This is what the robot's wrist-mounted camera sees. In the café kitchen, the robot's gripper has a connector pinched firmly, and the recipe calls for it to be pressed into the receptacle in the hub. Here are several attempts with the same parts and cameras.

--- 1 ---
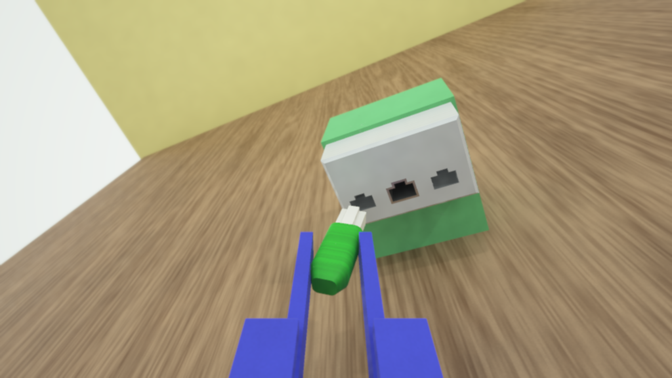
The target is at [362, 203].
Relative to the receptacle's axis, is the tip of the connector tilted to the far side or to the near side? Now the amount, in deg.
2° to the near side
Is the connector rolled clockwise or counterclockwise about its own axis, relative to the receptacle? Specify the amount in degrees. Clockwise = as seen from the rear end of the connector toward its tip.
22° clockwise
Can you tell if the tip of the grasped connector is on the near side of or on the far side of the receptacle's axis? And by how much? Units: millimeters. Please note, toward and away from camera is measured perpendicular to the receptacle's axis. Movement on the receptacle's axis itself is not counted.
1.0 mm to the far side
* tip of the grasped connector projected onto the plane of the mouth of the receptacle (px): [355, 204]
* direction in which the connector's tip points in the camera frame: [0.27, -0.48, 0.84]
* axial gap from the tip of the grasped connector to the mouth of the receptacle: 10.3 mm

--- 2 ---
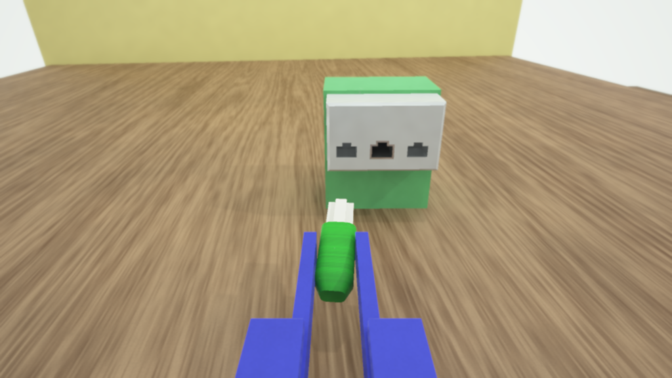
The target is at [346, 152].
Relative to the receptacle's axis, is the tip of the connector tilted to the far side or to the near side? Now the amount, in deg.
14° to the near side
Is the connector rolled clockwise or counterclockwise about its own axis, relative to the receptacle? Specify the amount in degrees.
0°
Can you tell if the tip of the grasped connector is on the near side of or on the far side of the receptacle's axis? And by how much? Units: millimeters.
8.9 mm to the far side
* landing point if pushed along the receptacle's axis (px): [340, 166]
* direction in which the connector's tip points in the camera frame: [0.08, -0.65, 0.76]
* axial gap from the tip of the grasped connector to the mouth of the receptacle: 49.1 mm

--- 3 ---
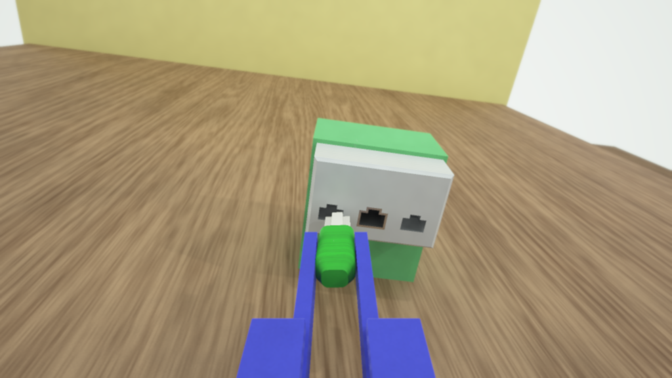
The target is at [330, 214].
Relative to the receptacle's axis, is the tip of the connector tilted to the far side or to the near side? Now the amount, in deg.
5° to the far side
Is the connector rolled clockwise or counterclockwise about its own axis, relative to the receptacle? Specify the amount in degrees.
11° counterclockwise
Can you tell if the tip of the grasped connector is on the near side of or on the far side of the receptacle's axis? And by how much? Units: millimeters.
2.7 mm to the far side
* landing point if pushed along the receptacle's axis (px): [338, 219]
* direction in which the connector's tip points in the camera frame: [0.03, -0.33, 0.94]
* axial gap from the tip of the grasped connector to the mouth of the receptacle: 3.0 mm

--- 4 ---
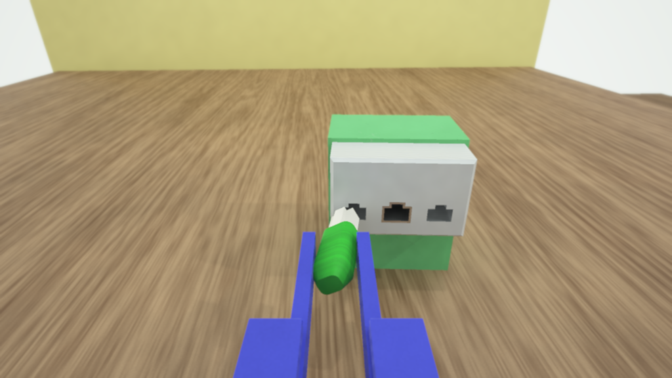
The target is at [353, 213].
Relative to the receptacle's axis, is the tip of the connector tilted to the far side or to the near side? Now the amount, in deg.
0°
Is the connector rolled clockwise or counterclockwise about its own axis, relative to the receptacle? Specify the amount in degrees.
30° counterclockwise
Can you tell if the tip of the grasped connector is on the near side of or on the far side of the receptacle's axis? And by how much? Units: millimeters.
1.2 mm to the far side
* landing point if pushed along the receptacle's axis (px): [345, 215]
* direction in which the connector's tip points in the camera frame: [0.14, -0.44, 0.89]
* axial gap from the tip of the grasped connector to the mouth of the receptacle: 1.6 mm

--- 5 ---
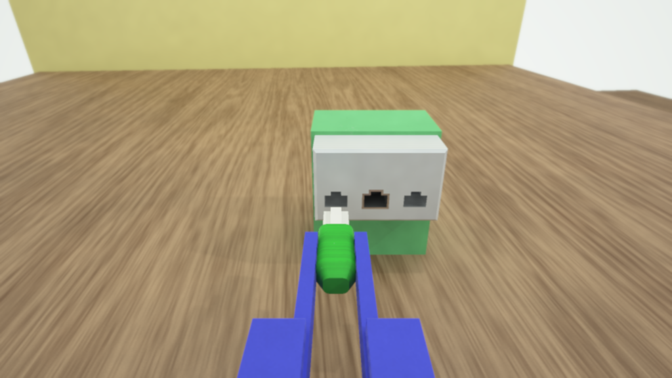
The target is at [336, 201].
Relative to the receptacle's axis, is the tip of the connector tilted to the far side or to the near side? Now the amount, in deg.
0°
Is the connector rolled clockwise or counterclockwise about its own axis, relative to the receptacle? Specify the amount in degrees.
0°
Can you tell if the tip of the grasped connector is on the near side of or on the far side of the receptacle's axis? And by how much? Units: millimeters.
0.0 mm
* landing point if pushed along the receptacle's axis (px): [336, 201]
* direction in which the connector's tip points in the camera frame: [0.00, -0.45, 0.89]
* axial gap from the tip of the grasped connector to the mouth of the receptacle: 15.7 mm

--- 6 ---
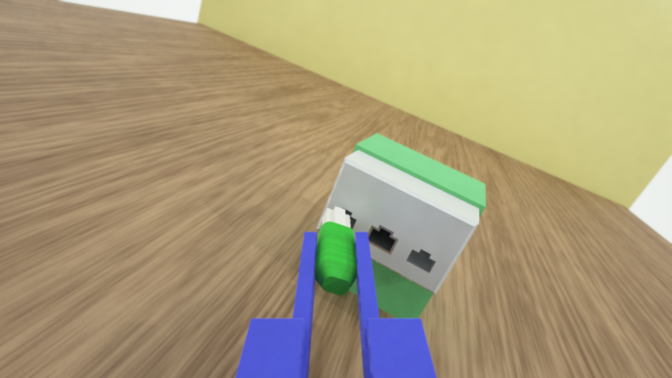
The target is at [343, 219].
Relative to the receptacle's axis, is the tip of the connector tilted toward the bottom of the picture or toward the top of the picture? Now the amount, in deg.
10° up
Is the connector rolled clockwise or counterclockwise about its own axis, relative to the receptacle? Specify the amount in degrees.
1° clockwise
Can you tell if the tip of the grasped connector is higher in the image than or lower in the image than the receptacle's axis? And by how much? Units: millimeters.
2.1 mm higher
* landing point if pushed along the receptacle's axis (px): [337, 215]
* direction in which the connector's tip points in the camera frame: [0.00, -0.45, 0.89]
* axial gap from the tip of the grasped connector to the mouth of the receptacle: 2.6 mm

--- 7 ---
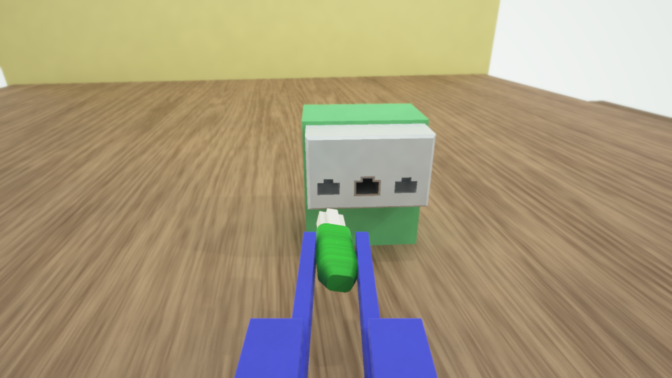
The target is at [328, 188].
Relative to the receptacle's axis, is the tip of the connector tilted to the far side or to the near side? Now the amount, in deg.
0°
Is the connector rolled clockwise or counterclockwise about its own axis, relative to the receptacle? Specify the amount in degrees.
13° clockwise
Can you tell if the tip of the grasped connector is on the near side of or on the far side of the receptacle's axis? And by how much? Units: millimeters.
6.3 mm to the far side
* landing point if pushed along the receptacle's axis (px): [328, 199]
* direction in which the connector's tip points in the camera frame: [-0.09, -0.41, 0.91]
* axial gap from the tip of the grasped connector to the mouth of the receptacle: 21.0 mm

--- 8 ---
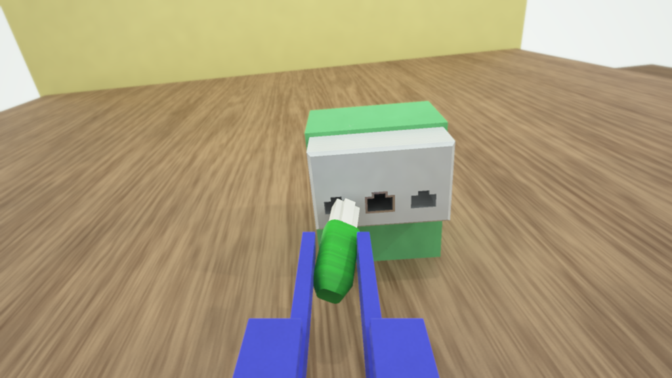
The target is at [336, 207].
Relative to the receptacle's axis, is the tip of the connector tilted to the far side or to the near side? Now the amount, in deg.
14° to the near side
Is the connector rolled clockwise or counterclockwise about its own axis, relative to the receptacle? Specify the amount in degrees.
28° clockwise
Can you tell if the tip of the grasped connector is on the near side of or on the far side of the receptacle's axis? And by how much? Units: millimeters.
0.6 mm to the near side
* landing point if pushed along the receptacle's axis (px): [345, 206]
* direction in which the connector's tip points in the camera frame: [0.14, -0.65, 0.75]
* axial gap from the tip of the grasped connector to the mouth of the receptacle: 1.2 mm
